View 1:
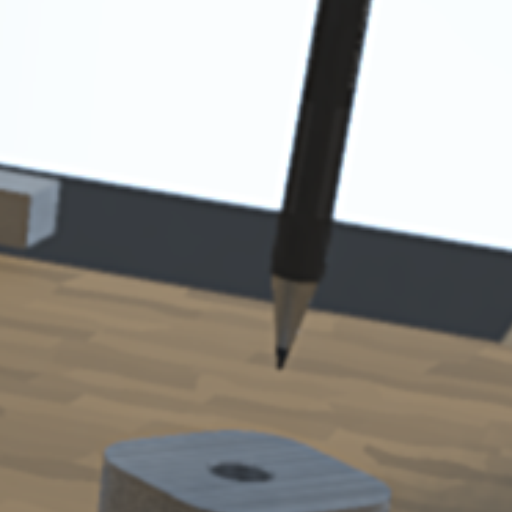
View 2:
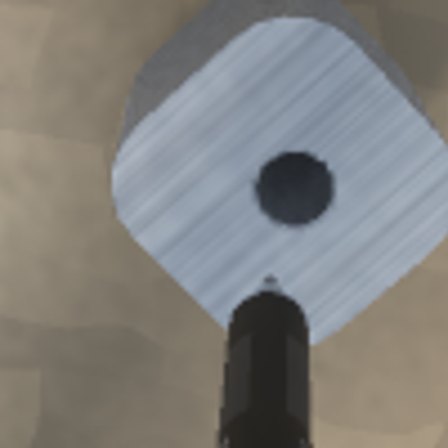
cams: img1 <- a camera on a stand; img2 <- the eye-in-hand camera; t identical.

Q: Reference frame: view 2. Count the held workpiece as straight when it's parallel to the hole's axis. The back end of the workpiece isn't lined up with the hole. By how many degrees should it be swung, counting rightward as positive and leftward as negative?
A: +3°

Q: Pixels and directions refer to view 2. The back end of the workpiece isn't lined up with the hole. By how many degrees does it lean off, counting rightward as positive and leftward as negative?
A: -3°

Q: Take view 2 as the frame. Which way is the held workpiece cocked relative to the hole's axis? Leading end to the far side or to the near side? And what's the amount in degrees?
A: 1 deg to the far side

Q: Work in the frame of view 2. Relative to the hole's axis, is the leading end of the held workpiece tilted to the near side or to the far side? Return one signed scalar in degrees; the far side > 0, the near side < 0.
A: 1

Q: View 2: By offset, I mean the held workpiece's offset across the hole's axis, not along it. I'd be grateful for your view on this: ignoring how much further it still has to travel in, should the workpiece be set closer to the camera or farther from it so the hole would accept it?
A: closer

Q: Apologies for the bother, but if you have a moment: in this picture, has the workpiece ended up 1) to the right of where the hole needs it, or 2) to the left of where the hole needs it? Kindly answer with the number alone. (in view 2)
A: 2

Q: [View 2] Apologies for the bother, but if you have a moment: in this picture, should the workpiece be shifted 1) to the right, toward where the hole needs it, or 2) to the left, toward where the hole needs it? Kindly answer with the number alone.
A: 1
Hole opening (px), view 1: (241, 470)
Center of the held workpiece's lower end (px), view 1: (279, 369)
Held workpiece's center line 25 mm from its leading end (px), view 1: (308, 205)
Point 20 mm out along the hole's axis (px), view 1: (256, 338)
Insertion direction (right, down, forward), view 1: [-0.10, 0.98, 0.17]
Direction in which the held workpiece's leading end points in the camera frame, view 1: [-0.15, 0.97, 0.19]
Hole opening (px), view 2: (295, 190)
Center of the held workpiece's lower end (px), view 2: (270, 277)
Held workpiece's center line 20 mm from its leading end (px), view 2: (267, 350)
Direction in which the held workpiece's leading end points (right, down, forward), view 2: [0.04, -0.23, 0.97]
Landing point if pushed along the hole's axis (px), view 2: (265, 233)
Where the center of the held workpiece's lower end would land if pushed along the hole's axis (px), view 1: (267, 463)
